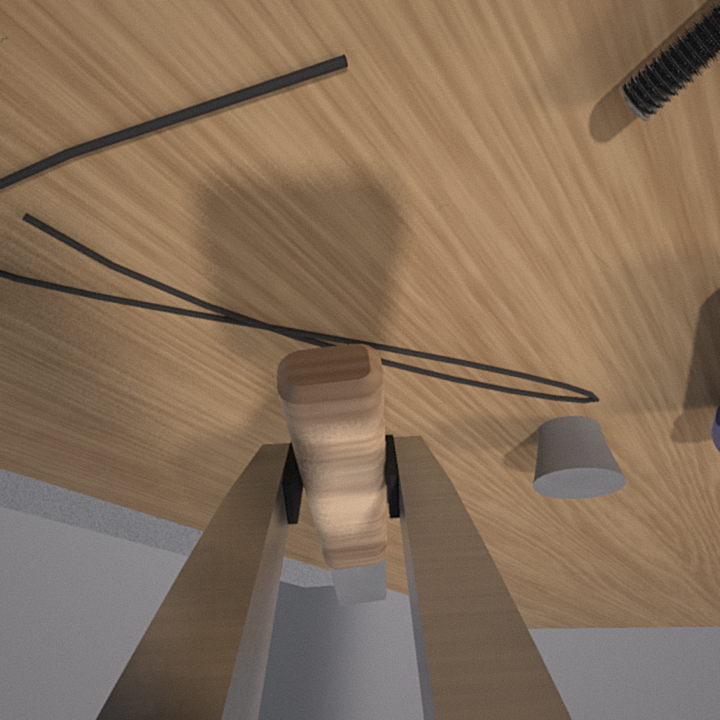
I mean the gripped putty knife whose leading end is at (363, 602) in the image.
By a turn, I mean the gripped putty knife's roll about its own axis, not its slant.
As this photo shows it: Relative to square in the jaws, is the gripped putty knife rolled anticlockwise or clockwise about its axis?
anticlockwise

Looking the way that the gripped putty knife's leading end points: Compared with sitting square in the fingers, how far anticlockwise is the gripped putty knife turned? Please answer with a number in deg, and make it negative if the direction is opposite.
5
